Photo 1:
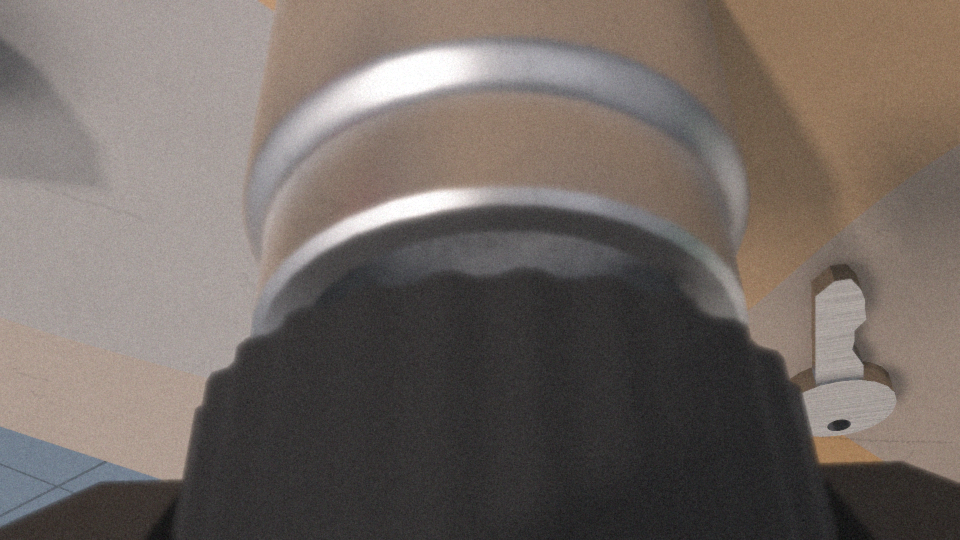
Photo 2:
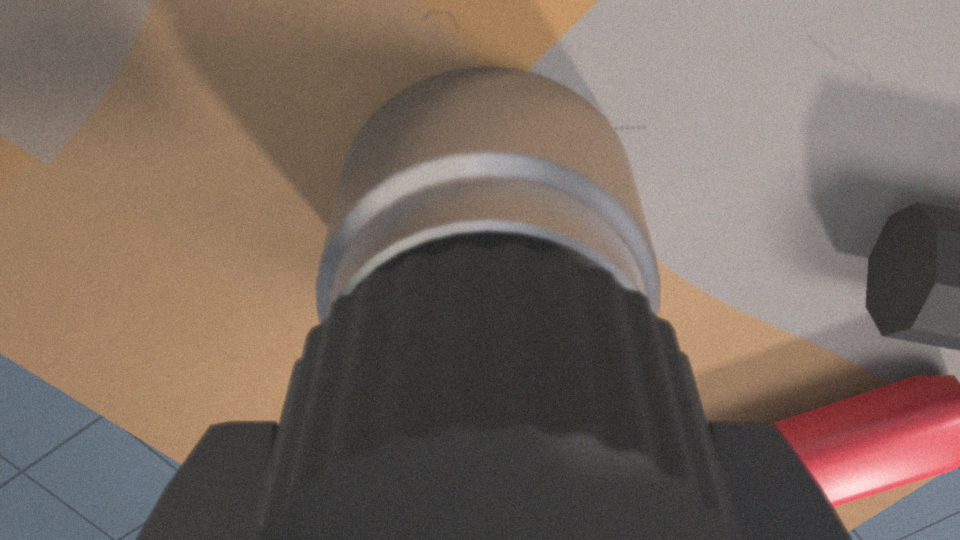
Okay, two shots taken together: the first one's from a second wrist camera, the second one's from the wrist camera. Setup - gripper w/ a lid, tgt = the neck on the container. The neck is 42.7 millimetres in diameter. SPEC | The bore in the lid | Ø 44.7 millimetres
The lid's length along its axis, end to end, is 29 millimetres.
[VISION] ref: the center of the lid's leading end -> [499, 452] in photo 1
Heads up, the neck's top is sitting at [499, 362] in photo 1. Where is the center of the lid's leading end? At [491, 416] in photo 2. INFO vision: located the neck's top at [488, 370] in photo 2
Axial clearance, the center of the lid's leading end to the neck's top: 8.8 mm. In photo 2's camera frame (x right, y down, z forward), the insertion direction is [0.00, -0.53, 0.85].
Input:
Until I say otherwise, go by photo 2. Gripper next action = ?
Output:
It's lined up and straight, so guide it straight on.
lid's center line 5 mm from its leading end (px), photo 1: [500, 510]
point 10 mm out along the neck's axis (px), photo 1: [503, 466]
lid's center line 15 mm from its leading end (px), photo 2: [493, 508]
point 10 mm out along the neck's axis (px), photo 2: [489, 422]
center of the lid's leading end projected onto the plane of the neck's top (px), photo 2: [491, 370]
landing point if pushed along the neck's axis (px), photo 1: [496, 361]
